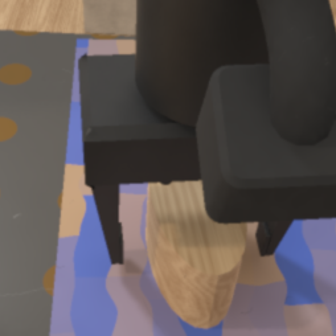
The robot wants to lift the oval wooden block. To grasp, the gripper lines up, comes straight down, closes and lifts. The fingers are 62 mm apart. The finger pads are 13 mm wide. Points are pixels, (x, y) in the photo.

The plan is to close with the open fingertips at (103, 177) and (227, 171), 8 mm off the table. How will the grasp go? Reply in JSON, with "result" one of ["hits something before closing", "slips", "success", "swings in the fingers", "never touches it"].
{"result": "slips"}
